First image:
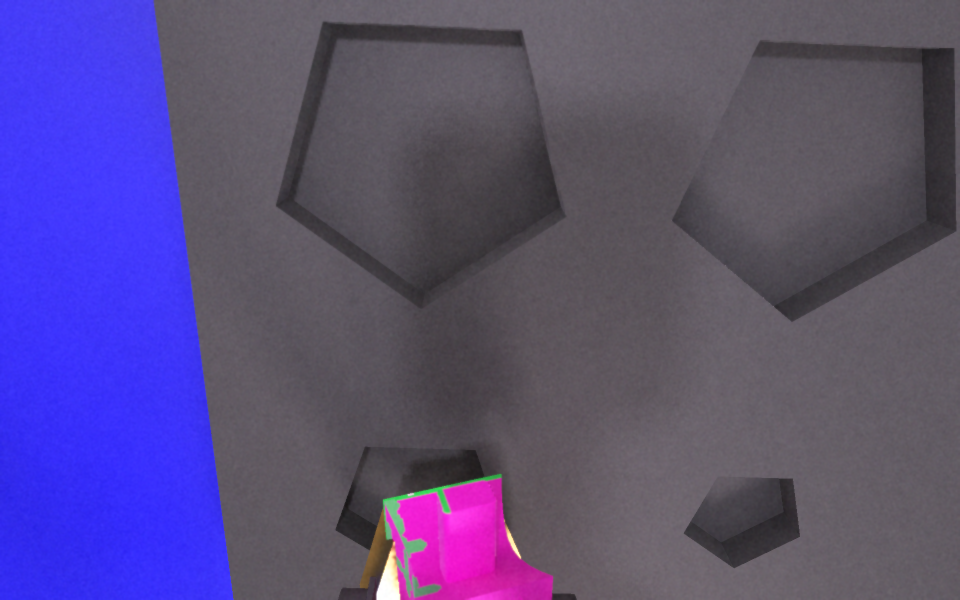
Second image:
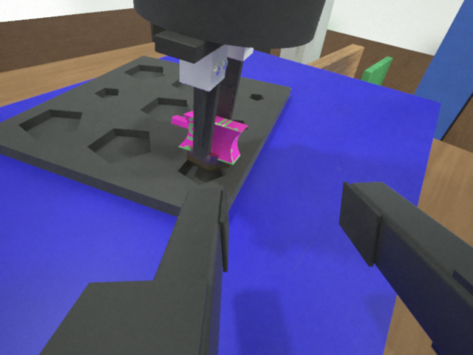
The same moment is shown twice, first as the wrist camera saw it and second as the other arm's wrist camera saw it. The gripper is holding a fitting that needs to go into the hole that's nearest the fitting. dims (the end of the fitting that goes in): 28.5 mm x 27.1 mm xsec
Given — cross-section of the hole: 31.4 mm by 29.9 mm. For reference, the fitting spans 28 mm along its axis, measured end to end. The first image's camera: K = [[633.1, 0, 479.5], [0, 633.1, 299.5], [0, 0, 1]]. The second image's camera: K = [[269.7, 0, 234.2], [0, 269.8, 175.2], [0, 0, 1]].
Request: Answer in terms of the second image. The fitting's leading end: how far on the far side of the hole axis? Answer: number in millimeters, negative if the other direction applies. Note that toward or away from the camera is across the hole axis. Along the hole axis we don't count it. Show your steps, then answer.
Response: The second image: leading end at (208, 160), hole at (202, 168)
The first image: leading end at (436, 539), hole at (420, 510)
Let g be the gap along the axis, d the offset away from the second image's camera, and s the offset to the right in the second image
s ≈ 3.7 mm
In the second image it looks 4.7 mm out along the axis: 0.77 g + 0.64 d - 0.01 s = 4.7
In the first image it looks 4.5 mm out along the axis: 0.64 g - 0.39 d + 0.66 s = 4.5
Solving: g = 4.5 mm, d = 2.0 mm
Final answer: 2.0

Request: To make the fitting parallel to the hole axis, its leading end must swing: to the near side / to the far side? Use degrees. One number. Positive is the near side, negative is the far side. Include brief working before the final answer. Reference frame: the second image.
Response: If it were straight, the fitting would be seen about 52° from end-on
It's seen about 67° from end-on
Its rear end leans 67 - 52 = 15° to the far side, so its leading end points to the near side
Final answer: -15

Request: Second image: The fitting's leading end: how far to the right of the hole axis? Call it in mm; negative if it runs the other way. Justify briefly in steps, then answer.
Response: Leading end at (208, 160), hole at (202, 168)
Gap along the axis ≈ 4.5 mm
Pushed straight in, it lands at (208, 166)
Its miss has a component of 5.6 px right
Scale that way ≈ 1.52 px/mm
Offset = 5.6 / 1.52 = 3.7 mm
Final answer: 3.7

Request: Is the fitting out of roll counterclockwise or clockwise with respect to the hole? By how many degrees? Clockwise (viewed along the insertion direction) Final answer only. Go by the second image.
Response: counterclockwise, 3 deg

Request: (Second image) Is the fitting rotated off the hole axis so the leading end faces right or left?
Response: left

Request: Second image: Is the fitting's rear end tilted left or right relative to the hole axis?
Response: right

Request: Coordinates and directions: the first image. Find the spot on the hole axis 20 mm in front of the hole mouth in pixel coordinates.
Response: (408, 597)

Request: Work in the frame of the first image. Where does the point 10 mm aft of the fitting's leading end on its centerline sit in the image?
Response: (451, 583)

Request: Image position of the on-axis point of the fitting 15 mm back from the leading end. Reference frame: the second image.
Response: (213, 139)

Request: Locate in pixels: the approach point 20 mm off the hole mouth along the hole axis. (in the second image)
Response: (202, 142)

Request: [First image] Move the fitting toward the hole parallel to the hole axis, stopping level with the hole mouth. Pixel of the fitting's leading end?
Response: (438, 521)

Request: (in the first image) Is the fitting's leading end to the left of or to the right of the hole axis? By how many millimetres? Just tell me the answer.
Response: right, 3.5 mm

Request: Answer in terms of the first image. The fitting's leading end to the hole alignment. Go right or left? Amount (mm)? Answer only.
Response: left, 3.5 mm

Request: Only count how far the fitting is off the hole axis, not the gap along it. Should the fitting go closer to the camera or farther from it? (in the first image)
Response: Closer

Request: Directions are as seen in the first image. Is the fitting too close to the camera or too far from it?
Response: Too far
